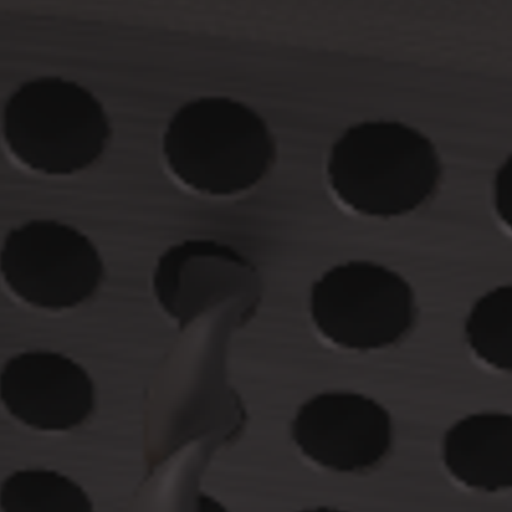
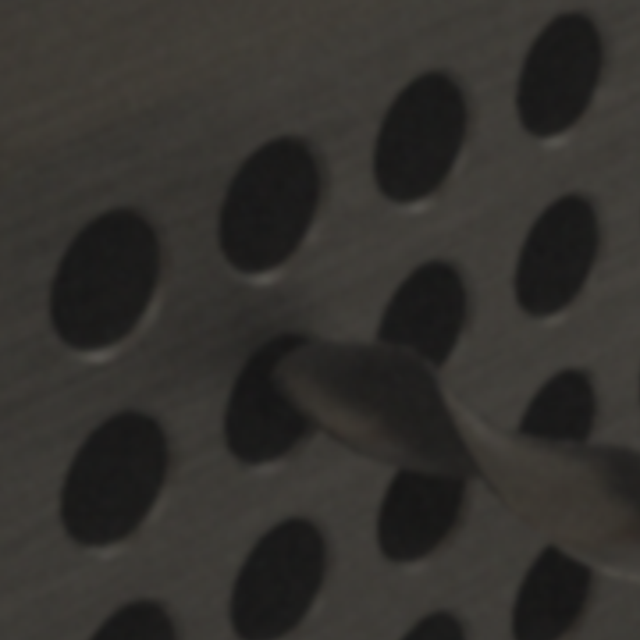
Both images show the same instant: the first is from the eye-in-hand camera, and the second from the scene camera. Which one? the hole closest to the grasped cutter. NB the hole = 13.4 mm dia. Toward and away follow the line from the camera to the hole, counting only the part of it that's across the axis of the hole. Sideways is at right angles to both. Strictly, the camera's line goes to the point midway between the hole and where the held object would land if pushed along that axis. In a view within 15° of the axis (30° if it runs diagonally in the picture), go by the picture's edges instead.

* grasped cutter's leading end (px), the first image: (224, 275)
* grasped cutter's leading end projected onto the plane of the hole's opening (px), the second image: (297, 360)
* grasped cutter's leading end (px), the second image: (310, 366)
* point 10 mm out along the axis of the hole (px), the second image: (354, 438)
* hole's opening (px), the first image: (203, 289)
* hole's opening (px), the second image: (279, 402)
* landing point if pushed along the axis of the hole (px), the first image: (225, 268)
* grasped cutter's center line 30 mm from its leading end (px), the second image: (546, 476)
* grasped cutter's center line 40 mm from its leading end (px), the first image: (180, 469)
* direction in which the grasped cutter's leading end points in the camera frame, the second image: [-0.72, -0.28, 0.63]

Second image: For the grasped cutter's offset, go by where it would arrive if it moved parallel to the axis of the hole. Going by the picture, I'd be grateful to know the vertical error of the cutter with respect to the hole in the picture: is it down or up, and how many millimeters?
Up, 4 mm

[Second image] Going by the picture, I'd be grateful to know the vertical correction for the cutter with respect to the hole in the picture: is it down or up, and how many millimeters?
Down, 4 mm
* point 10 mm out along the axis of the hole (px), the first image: (193, 331)

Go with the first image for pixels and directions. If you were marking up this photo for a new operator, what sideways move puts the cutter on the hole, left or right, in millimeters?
Left, 2 mm

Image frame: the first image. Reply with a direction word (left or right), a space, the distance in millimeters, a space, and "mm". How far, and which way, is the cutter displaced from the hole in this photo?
right 2 mm

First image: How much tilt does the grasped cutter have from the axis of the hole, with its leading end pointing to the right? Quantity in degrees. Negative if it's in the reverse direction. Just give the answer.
0
